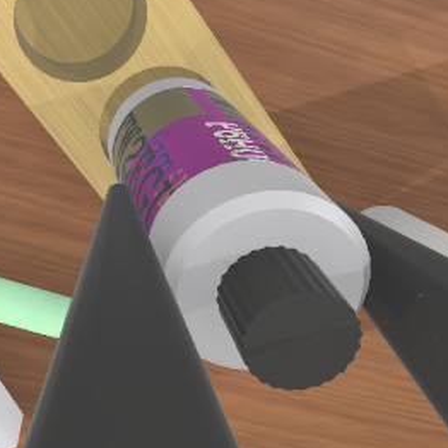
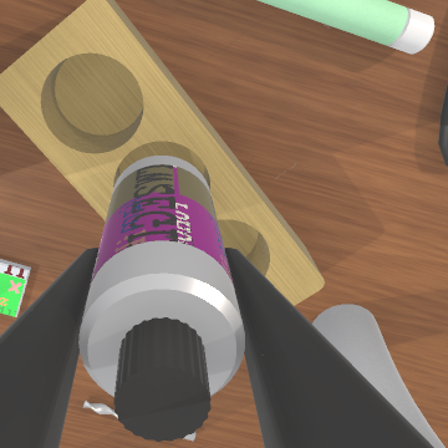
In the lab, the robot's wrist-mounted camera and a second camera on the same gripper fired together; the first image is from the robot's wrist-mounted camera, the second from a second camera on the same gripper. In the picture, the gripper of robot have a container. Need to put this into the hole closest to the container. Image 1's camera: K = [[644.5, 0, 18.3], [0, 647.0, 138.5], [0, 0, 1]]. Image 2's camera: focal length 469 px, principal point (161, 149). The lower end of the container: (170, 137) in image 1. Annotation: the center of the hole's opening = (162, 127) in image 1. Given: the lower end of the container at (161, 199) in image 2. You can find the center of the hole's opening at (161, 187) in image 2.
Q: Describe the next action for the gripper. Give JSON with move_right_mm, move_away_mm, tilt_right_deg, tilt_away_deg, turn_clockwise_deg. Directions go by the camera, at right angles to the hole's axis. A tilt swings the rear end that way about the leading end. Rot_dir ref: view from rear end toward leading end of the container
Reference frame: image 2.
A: {"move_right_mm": 0.2, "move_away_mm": -0.4, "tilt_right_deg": 0, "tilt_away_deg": 0, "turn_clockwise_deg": 0}
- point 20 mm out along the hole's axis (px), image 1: (179, 155)
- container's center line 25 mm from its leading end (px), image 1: (195, 177)
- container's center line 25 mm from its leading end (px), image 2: (161, 237)
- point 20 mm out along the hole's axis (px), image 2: (162, 212)
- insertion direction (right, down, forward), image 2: [0.00, -0.32, 0.95]
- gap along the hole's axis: 9.2 mm
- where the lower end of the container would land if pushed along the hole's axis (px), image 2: (161, 188)
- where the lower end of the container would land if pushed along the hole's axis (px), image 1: (163, 126)

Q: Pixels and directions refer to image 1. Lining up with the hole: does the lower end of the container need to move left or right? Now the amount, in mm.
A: 0.2 mm left
